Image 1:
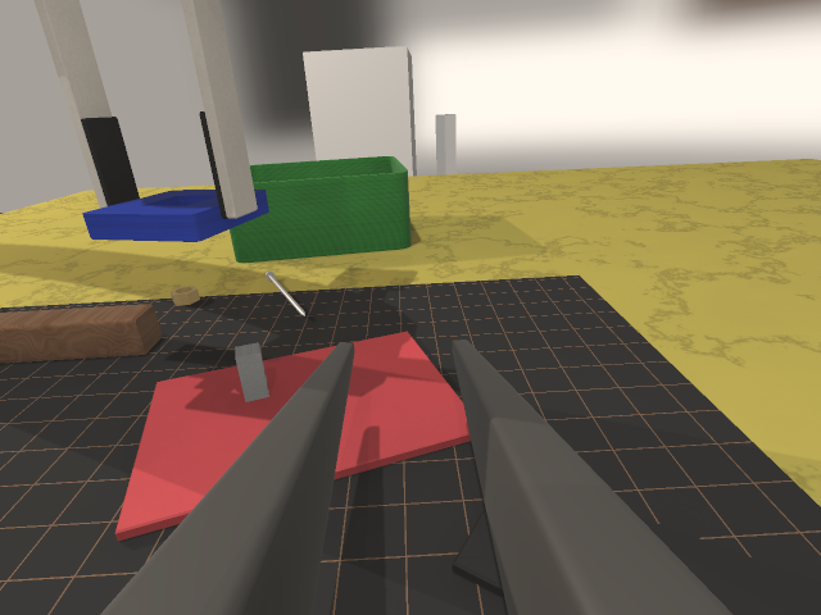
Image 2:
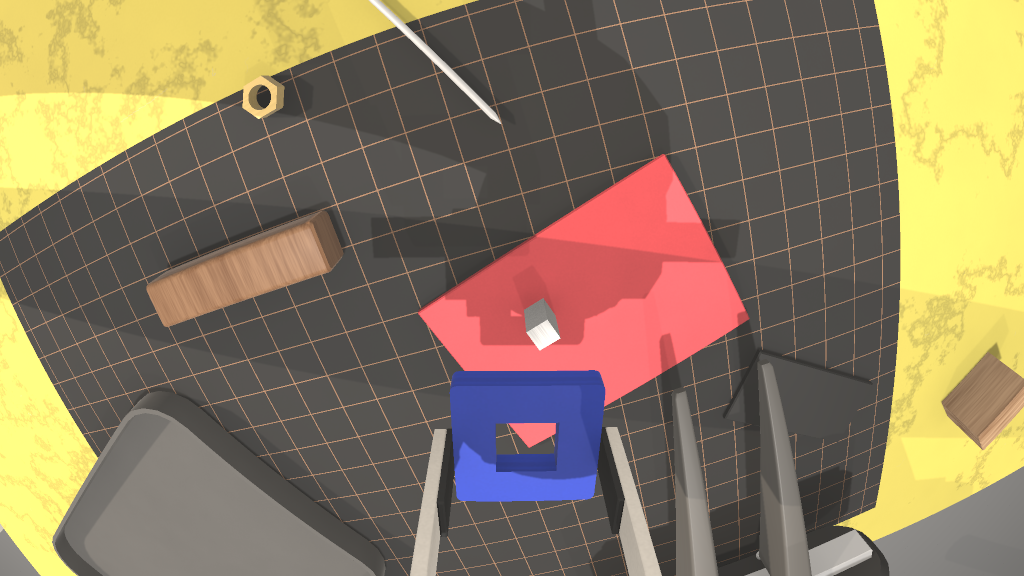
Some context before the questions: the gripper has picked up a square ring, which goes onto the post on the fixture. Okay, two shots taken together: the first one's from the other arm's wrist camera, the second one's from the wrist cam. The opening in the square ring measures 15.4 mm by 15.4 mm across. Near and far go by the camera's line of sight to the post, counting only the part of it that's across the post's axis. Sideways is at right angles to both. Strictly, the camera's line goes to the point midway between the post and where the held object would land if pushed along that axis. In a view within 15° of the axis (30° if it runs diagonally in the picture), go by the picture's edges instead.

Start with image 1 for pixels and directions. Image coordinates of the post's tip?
[247, 349]
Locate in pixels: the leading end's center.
[187, 224]
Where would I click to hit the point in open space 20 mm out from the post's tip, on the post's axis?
[235, 297]
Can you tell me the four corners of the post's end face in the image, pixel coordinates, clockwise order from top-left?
[235, 347], [259, 342], [260, 352], [235, 357]
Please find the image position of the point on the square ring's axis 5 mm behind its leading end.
[183, 208]
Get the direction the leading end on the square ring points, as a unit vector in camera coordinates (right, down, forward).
[0.05, 0.91, 0.40]
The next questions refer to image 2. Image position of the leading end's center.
[525, 431]
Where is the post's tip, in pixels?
[543, 335]
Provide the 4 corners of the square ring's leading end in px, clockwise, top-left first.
[451, 370], [601, 369], [589, 481], [458, 483]
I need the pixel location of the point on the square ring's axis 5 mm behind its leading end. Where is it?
[526, 442]
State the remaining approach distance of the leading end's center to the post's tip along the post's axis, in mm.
46 mm
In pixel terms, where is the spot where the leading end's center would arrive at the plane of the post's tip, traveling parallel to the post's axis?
[519, 348]
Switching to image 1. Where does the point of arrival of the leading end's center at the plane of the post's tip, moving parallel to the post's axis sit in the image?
[219, 355]
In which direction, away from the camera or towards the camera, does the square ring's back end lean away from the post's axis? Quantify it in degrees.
Away, 0.6°
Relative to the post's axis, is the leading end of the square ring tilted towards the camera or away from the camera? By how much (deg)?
Towards, 0.6°
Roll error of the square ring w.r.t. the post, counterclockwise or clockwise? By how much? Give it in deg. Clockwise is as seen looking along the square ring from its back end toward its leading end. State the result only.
Clockwise, 34.0°
